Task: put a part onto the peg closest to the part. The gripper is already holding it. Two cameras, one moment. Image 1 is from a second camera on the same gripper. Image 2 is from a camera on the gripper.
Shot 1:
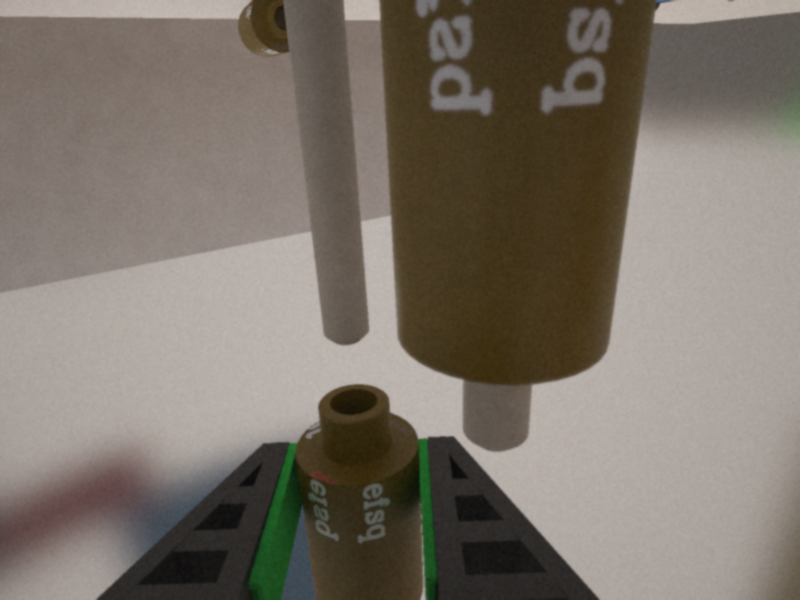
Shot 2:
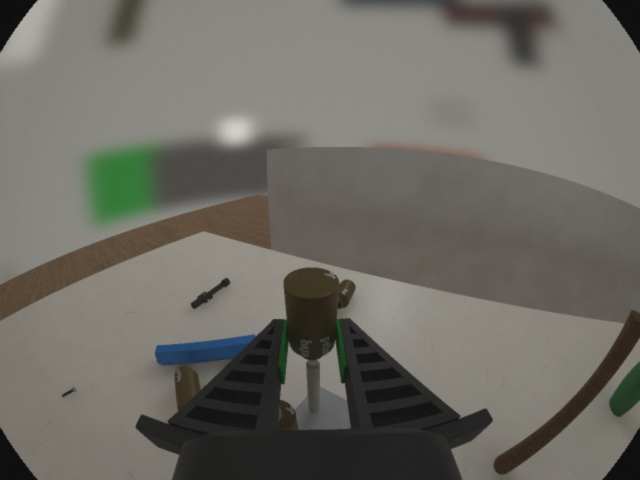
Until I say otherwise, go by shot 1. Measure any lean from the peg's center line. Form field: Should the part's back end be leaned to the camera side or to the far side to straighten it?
The back end should be leaned 3° to the far side.

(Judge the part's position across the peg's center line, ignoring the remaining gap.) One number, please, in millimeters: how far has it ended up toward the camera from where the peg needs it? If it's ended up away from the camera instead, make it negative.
+1.9 mm

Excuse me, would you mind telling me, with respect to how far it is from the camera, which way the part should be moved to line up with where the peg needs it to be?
Farther from the camera
